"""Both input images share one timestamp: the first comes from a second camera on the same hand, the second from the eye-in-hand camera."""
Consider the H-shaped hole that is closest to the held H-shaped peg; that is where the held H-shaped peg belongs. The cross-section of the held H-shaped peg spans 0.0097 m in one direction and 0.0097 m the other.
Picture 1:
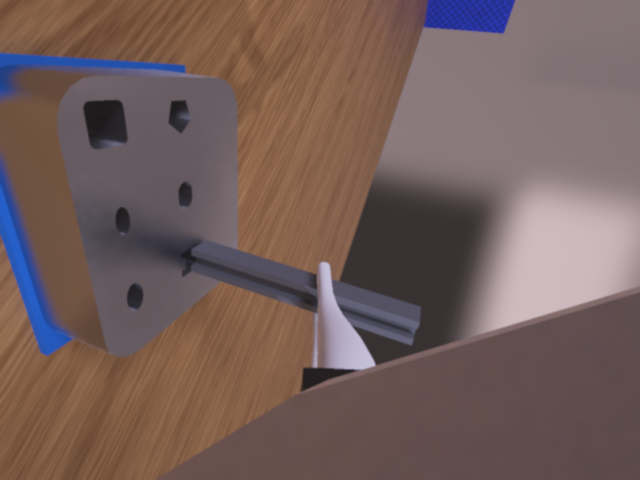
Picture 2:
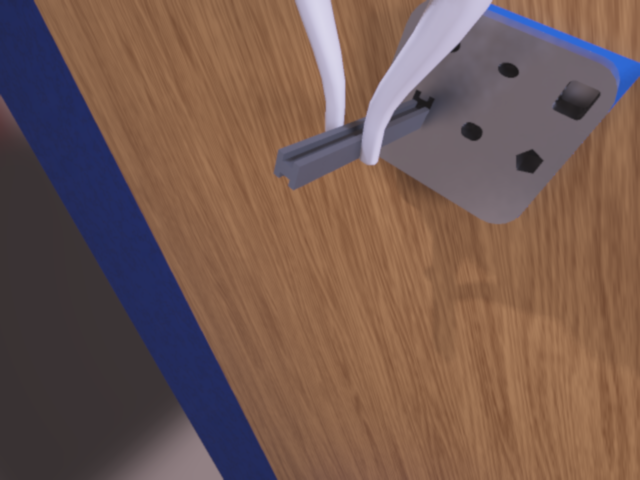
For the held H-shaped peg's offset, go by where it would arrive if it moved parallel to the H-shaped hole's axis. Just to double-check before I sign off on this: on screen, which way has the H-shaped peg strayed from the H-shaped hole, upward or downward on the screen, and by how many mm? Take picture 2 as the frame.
Downward, 3.1 mm

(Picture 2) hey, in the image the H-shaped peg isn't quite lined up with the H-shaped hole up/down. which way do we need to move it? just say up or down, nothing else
up

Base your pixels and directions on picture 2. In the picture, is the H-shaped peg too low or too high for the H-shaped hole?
It's too low in the picture.

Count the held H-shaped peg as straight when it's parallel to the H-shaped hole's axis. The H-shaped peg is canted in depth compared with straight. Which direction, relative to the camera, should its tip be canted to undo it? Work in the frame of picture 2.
Away from the camera

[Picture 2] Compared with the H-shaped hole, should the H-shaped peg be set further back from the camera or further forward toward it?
Further forward

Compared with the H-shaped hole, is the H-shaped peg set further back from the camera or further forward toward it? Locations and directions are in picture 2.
Further back

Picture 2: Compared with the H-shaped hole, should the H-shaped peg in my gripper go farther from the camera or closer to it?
It should go closer to the camera.
